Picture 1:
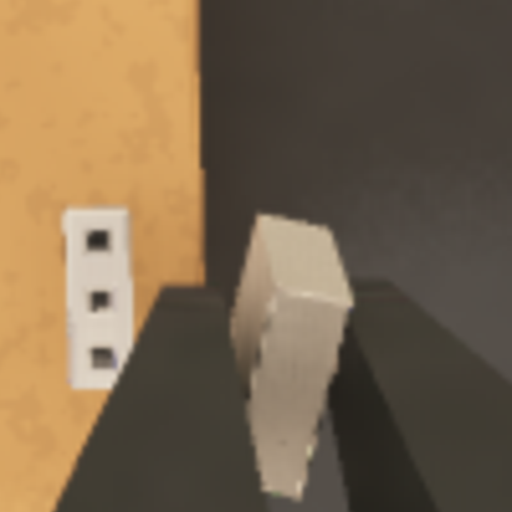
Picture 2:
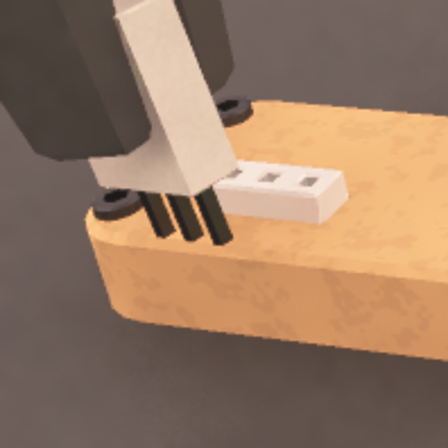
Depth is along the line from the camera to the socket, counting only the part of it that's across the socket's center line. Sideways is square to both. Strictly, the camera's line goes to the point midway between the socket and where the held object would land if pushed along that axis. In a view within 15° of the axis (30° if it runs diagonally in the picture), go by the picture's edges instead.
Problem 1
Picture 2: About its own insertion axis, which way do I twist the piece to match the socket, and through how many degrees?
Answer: Counterclockwise, through 15 degrees.
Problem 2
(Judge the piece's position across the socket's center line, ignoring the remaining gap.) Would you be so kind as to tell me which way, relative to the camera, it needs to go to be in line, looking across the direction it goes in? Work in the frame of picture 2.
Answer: Away from the camera
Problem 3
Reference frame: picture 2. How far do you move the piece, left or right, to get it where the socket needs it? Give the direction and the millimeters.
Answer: 9.0 mm right
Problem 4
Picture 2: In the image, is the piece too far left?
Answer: Yes
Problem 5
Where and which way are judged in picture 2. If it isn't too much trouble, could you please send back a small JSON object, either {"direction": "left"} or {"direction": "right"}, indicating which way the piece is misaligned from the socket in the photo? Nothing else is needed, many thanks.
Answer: {"direction": "left"}
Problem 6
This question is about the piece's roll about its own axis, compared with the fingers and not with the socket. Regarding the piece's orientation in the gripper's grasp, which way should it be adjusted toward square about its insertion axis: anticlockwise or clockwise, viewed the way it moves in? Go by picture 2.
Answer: Anticlockwise
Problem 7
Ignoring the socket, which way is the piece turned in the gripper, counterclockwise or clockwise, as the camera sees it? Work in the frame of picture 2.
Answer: It's turned clockwise in the gripper.
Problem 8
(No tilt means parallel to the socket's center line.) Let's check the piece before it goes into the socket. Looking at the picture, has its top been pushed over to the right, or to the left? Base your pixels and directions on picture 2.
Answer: Left
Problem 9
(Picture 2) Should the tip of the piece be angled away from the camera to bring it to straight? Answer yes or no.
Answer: yes
